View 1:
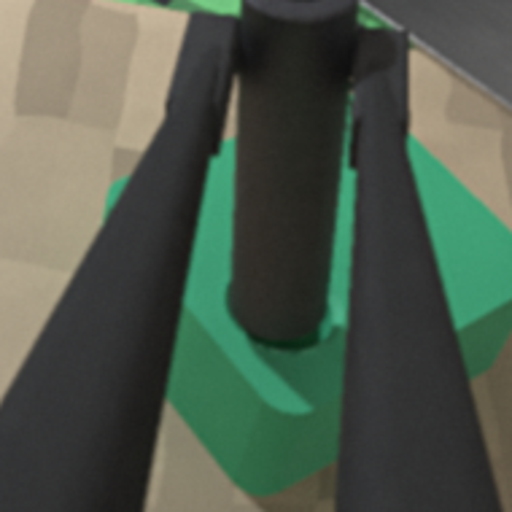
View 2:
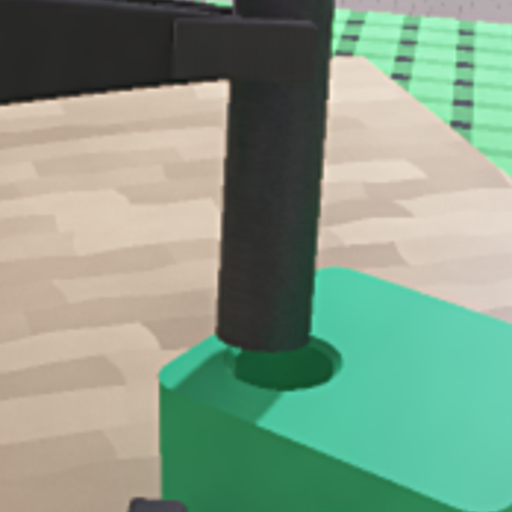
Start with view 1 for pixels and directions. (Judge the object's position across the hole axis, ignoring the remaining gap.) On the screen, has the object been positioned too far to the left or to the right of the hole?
It has been positioned too far to the left.
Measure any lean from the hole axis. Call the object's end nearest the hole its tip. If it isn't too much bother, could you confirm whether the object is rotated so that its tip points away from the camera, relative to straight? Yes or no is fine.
No
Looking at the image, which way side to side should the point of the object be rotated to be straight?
Left
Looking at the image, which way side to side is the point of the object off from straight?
Right
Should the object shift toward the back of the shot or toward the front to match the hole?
Toward the back
